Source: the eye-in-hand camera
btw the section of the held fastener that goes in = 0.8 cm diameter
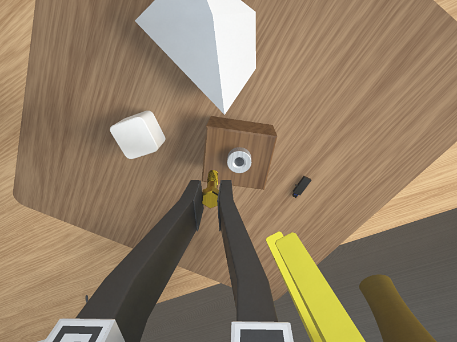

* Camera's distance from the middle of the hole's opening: 18.7 cm
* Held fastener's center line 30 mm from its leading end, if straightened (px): x=208, y=195
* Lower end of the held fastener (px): x=213, y=173
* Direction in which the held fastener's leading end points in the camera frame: [-0.05, -0.47, 0.88]
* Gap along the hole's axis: 11 mm
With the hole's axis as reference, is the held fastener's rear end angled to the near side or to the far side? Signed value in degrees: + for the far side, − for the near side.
-1
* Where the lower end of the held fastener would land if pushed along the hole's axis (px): x=214, y=167
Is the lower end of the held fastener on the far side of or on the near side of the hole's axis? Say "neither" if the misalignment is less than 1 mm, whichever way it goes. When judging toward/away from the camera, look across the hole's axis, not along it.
Far side
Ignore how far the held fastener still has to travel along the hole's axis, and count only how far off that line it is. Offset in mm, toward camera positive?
-7 mm
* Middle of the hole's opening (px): x=239, y=162
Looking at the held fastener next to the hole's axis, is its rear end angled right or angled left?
Right
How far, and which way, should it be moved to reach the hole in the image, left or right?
20 mm right
